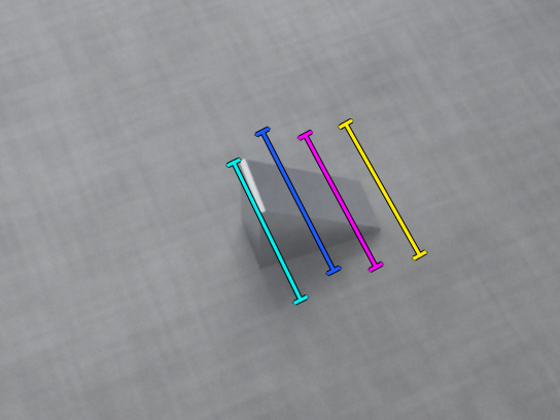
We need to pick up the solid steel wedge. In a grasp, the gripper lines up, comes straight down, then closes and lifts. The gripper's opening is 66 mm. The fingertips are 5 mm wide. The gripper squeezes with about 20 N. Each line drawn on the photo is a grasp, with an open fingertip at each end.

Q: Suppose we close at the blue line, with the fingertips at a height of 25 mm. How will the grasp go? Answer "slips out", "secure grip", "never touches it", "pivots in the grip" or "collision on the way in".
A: secure grip
